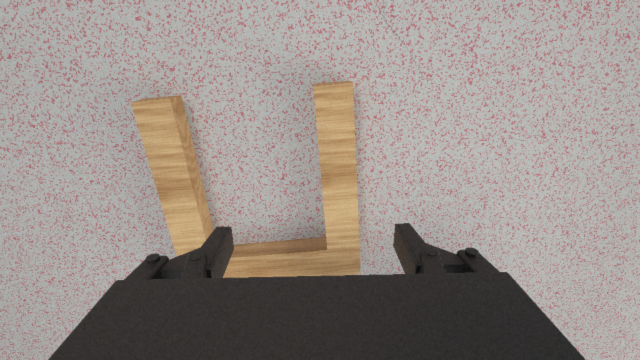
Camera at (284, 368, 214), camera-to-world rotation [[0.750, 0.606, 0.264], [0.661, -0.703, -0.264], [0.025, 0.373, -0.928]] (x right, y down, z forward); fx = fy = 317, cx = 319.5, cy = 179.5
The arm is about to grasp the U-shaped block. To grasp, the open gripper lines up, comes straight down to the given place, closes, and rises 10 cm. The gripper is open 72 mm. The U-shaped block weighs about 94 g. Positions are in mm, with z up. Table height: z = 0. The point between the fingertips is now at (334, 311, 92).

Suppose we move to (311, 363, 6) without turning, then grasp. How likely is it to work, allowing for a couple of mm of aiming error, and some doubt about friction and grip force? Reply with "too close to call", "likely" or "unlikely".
likely

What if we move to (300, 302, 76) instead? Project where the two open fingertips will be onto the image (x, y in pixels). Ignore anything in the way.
(169, 190) and (322, 188)

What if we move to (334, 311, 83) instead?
(237, 227) and (389, 224)
